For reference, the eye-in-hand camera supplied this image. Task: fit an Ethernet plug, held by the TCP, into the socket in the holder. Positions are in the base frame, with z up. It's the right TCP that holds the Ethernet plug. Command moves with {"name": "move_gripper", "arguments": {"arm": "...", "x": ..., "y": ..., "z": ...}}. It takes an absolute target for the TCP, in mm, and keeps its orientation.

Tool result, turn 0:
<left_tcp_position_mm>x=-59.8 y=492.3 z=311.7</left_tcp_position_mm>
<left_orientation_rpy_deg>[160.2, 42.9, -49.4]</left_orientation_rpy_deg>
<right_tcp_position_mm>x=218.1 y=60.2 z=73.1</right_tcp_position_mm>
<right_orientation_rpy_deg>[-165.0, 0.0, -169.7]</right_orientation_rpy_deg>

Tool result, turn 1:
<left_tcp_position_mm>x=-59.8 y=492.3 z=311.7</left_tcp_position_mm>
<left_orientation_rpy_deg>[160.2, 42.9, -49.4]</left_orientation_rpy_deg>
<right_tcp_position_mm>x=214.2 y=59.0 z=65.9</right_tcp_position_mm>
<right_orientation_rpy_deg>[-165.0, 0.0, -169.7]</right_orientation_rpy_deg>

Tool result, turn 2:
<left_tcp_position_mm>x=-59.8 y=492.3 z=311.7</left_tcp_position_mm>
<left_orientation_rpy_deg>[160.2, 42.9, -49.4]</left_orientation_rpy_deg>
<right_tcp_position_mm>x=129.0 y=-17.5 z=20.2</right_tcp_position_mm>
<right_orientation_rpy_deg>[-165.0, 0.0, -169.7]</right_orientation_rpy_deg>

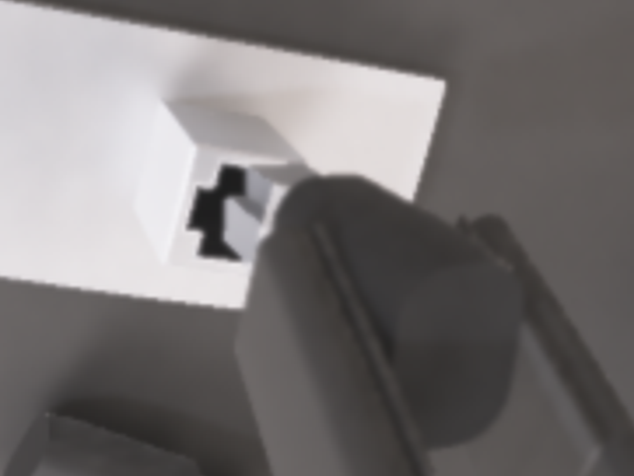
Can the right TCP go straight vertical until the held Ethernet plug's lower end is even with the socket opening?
{"name": "move_gripper", "arguments": {"arm": "right", "x": 129.0, "y": -17.5, "z": 8.4}}
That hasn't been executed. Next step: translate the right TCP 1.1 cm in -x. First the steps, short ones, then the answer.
Now at x=129.0 y=-17.5 z=20.2
Move by x=-11.0 y=0.0 z=0.0
x: 129.0 - 11.0 = 118.0
y: -17.5 + 0.0 = -17.5
z: 20.2 + 0.0 = 20.2
=> {"name": "move_gripper", "arguments": {"arm": "right", "x": 118.0, "y": -17.5, "z": 20.2}}
